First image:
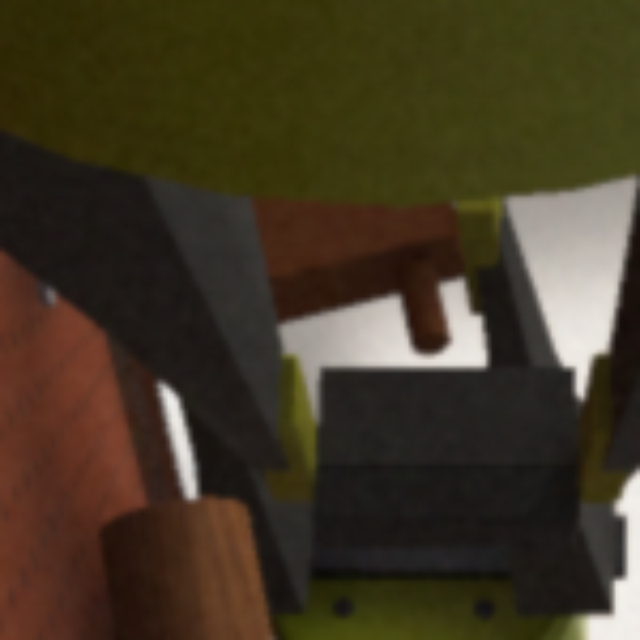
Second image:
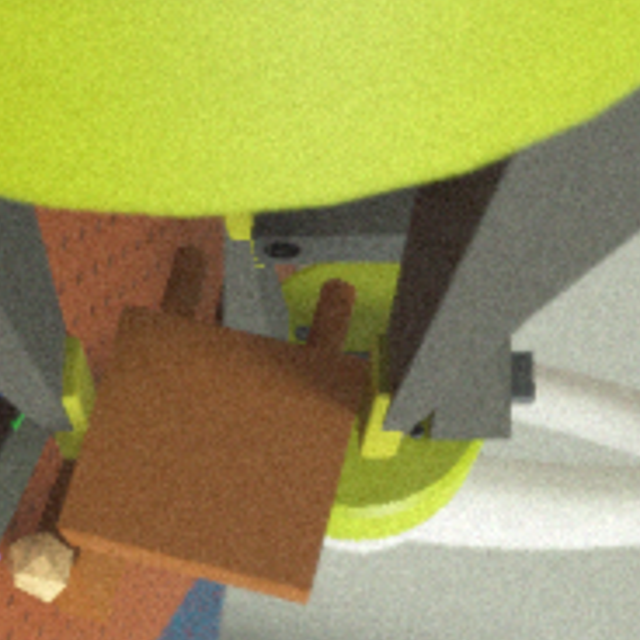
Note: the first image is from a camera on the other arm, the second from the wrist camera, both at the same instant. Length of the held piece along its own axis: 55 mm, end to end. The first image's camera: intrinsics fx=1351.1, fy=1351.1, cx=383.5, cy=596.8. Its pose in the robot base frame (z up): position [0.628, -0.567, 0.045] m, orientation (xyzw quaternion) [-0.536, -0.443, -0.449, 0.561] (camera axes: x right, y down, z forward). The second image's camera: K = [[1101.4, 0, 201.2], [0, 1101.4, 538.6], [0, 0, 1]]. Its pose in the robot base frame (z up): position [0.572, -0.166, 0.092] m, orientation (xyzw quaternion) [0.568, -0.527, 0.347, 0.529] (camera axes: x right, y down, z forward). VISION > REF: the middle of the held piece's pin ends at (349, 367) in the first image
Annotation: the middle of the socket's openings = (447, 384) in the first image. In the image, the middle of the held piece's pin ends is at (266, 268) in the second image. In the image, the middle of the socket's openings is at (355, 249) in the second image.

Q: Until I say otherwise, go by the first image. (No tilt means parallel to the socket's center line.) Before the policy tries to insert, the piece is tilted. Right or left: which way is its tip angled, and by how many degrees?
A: Right, 12 degrees
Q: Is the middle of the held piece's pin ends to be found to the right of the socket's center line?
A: No
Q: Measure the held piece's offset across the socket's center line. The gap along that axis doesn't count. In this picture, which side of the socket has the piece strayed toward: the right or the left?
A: It has strayed toward the left.
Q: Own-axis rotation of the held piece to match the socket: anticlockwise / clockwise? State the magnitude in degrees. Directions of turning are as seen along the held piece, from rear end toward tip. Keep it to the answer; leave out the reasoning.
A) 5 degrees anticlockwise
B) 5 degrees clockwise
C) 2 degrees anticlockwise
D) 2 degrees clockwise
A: A
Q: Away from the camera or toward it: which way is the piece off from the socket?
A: away
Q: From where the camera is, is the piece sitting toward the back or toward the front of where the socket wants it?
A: back
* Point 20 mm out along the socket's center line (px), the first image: (448, 268)
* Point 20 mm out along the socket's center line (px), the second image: (353, 354)
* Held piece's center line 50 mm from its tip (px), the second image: (192, 539)
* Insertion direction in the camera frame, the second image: [0.05, -0.98, 0.20]
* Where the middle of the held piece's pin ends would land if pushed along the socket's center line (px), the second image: (268, 234)
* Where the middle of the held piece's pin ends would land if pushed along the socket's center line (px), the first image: (347, 404)
